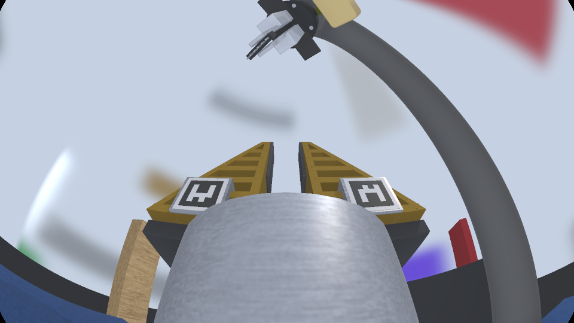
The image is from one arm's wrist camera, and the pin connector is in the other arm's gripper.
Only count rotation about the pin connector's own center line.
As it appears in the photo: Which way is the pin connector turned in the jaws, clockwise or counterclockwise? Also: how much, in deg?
7.0° counterclockwise
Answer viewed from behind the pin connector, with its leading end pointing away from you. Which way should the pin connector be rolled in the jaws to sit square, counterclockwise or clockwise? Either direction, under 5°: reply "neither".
counterclockwise
